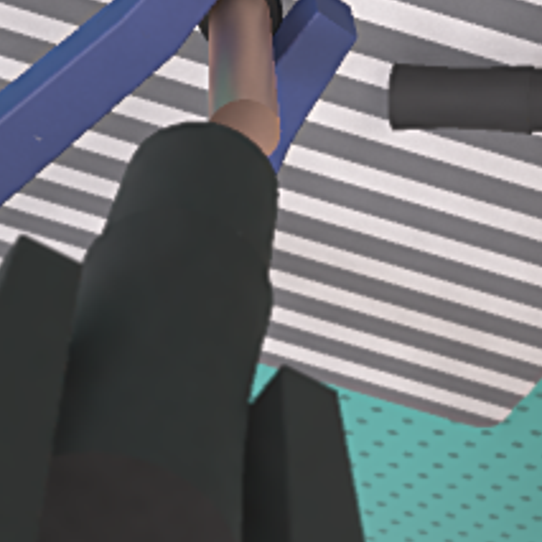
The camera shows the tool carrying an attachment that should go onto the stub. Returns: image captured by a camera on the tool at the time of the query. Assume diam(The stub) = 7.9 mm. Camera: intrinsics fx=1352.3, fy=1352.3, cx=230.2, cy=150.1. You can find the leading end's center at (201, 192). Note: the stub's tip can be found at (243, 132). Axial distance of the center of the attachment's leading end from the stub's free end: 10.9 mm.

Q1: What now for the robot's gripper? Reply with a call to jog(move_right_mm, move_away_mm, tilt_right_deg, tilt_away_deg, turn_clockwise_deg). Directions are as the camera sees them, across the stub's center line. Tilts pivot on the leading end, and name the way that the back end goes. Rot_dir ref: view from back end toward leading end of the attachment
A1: jog(4.5, -1.2, 6, 4, 0)
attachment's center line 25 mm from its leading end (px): (168, 318)
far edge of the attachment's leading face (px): (201, 261)
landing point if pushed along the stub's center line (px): (202, 143)
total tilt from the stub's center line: 7 degrees
